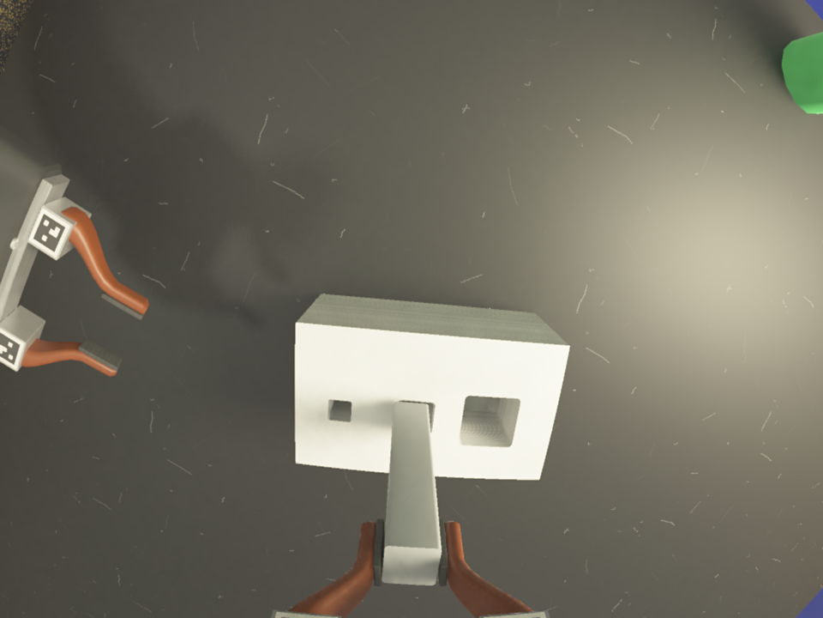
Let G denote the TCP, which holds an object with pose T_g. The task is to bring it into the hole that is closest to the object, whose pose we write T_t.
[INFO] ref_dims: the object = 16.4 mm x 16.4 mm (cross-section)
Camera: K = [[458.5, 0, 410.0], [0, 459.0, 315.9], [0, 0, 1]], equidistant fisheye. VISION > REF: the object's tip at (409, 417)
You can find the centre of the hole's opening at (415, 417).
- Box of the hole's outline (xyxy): [396, 401, 433, 433]
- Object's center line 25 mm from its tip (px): (409, 443)
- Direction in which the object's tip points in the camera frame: [0.00, -0.25, 0.97]
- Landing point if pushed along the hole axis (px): (409, 415)
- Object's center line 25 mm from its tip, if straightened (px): (409, 443)
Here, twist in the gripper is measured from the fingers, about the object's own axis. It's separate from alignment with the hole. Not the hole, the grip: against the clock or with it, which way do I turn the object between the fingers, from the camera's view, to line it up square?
against
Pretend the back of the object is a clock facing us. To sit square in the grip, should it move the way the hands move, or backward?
It should move backward, 5°.
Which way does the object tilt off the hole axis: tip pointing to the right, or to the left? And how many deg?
0 degrees
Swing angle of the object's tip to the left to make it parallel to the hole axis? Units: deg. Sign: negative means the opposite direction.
0
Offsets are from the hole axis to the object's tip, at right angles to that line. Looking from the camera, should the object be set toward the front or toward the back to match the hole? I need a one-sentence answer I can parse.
It should be set toward the back.
